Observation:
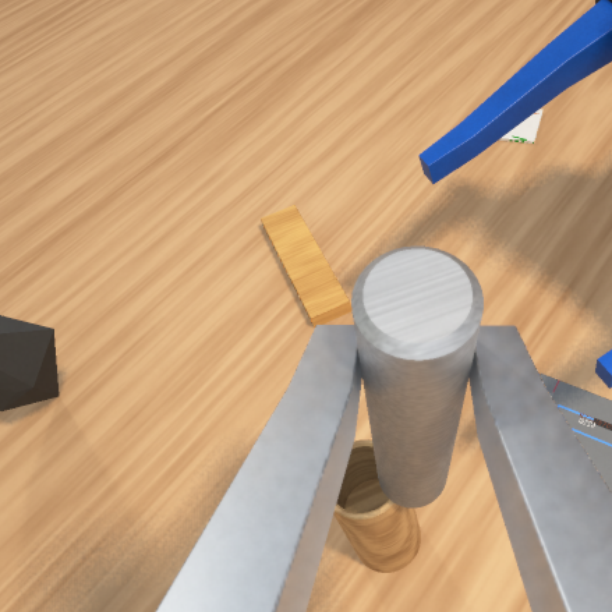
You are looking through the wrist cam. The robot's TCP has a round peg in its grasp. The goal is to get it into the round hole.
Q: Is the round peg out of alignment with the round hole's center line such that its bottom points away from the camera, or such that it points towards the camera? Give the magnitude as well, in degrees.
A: 9.5 degrees away

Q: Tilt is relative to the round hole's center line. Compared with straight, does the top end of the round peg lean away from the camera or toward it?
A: toward

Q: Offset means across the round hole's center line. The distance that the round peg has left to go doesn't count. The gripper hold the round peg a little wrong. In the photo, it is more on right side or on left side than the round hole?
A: Right side

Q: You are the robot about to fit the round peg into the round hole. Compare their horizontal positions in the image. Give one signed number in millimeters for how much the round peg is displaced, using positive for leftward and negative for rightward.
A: -15.3 mm

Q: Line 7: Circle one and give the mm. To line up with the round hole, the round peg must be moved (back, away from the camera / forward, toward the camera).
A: Back, away from the camera, 5.6 mm

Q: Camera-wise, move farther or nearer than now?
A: Farther

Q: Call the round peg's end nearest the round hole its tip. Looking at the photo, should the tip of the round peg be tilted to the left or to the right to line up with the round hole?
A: To the right.

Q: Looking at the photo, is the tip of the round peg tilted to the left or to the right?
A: To the left.
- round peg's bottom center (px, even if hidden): (412, 474)
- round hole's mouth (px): (362, 477)
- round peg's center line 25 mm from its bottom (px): (413, 450)
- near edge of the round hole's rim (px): (372, 509)
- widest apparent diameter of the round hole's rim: 71 px
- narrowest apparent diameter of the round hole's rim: 64 px
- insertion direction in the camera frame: [0.11, 0.59, 0.80]
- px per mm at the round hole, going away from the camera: 2.9
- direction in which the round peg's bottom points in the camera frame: [0.00, 0.48, 0.88]
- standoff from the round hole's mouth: 1.7 mm
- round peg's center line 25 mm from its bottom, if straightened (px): (403, 439)
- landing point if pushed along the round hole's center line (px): (413, 476)
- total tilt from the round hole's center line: 10.0 degrees
